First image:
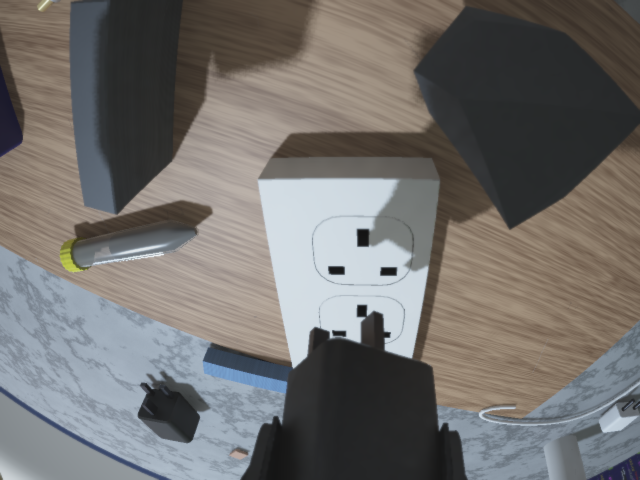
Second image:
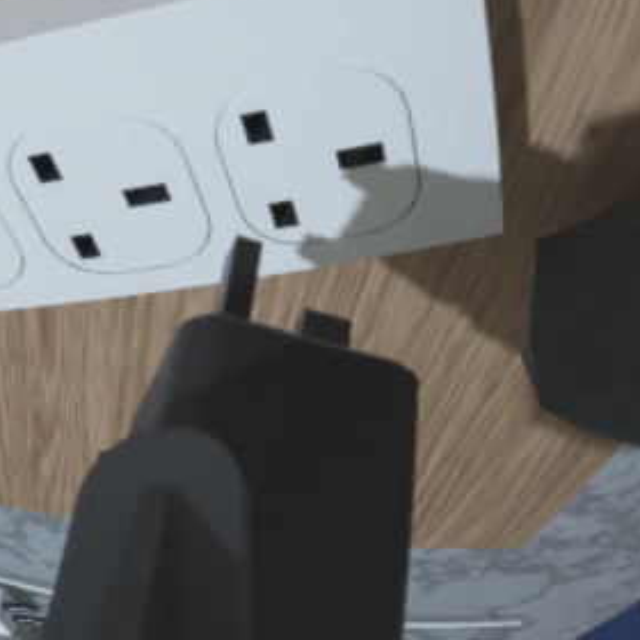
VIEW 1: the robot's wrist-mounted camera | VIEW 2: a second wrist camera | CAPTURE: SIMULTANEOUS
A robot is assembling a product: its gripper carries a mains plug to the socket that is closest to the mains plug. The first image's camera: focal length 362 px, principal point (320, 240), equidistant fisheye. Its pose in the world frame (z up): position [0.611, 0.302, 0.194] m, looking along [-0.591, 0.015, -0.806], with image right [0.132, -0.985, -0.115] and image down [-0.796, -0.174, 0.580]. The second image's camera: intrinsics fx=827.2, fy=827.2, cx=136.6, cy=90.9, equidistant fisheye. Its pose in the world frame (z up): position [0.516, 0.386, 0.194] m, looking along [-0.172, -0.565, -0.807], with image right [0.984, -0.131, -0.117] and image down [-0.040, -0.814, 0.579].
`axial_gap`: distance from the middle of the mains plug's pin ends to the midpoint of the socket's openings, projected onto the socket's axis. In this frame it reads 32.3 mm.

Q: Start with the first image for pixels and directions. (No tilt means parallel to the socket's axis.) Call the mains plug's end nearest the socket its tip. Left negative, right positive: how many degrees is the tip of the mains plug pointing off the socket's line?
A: -2°
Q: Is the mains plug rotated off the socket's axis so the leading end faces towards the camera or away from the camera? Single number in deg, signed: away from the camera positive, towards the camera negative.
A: -7
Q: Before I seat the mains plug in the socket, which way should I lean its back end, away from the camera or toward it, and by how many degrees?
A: Toward the camera, by 7 degrees.
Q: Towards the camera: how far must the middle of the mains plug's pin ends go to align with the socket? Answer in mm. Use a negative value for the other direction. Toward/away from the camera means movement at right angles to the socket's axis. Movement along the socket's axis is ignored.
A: 8.1
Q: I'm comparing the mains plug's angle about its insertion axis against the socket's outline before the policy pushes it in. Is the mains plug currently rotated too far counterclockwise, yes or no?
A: No.
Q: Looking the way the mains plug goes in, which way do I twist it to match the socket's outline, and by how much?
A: Counterclockwise, 32°
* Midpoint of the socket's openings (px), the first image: (362, 253)
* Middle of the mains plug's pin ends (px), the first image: (360, 327)
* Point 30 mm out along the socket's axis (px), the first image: (360, 306)
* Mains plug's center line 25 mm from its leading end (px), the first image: (359, 392)
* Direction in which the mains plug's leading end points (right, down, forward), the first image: [0.07, -0.68, 0.73]
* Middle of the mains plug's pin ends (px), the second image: (280, 306)
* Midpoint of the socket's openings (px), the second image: (321, 163)
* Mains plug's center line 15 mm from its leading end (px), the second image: (267, 387)
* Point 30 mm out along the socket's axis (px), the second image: (330, 287)
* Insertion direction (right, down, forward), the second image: [0.12, -0.58, 0.81]
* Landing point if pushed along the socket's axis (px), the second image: (278, 171)
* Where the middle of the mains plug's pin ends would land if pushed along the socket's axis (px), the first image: (362, 268)
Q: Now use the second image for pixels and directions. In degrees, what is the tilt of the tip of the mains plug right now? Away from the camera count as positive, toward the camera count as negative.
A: -3°
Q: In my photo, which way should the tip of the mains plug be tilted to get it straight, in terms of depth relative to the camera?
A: Away from the camera
